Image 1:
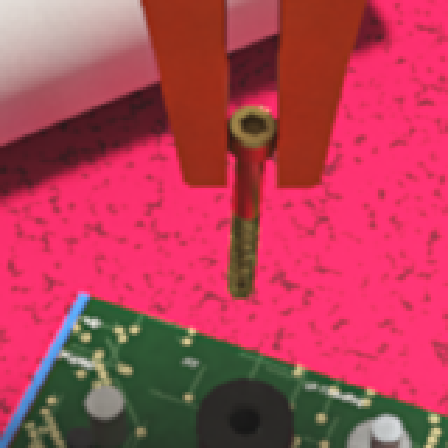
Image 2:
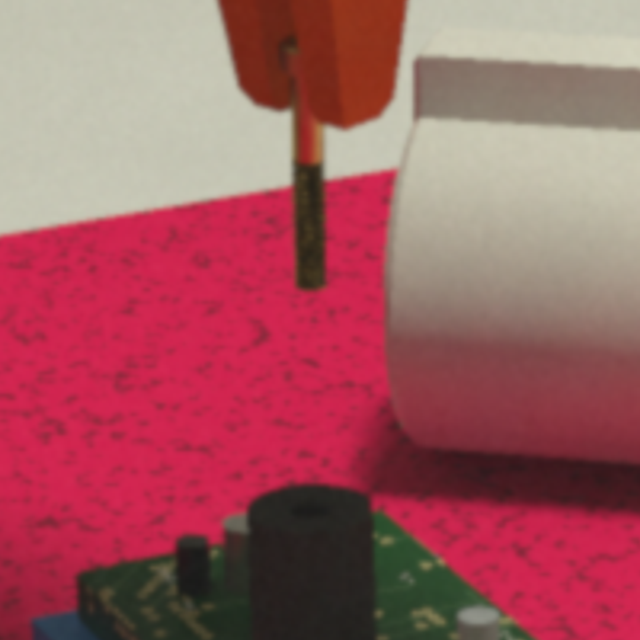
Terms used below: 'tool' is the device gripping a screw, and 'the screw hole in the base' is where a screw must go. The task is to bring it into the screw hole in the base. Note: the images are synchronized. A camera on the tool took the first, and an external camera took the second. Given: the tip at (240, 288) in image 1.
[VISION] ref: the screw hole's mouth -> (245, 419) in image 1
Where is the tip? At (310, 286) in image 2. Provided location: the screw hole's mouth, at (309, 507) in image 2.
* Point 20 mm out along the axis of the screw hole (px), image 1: (245, 304)
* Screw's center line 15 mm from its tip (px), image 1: (248, 187)
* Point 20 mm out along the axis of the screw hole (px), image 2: (302, 297)
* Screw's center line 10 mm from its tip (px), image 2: (308, 181)
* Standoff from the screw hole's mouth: 20.5 mm
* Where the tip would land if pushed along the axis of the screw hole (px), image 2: (317, 501)
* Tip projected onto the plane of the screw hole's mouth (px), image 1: (240, 408)

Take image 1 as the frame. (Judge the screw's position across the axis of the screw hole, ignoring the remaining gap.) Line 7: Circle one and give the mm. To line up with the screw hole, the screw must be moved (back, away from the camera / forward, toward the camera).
Forward, toward the camera, 1.5 mm

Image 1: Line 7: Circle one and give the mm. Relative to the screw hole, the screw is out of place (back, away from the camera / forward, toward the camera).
Back, away from the camera, 1.5 mm

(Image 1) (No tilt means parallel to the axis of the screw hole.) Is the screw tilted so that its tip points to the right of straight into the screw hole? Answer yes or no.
no

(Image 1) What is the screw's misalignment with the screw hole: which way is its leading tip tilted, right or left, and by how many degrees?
Left, 3.1 degrees

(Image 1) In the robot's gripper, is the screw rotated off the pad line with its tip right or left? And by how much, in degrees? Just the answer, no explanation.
3.2° left

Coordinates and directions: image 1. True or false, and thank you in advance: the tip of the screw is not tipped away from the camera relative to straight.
False

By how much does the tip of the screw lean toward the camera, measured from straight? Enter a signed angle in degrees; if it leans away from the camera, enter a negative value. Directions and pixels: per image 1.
-2.2°

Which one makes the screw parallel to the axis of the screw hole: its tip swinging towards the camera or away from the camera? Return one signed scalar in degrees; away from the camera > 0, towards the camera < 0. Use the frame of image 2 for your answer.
-3.8

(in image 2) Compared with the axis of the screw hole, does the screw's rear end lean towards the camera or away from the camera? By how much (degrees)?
3.8° towards
